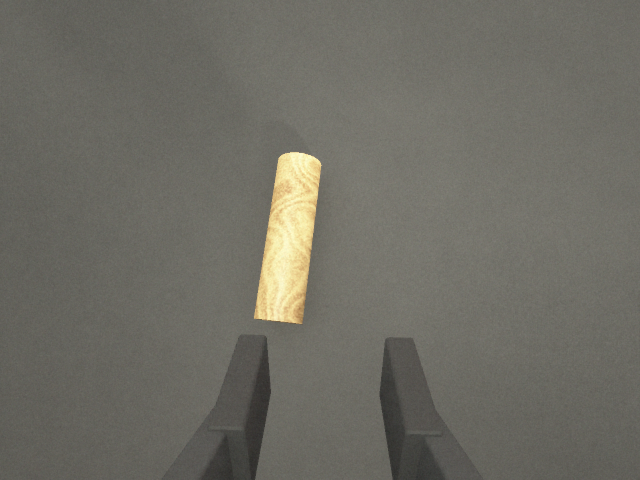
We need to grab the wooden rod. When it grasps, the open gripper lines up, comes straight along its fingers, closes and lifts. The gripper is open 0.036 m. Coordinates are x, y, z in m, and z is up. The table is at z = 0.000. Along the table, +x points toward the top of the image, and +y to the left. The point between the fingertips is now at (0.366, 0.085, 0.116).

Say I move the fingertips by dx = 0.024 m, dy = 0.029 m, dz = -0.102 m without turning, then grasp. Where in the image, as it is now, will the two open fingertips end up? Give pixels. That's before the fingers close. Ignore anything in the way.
(250, 310) and (308, 311)

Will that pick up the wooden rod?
Yes.
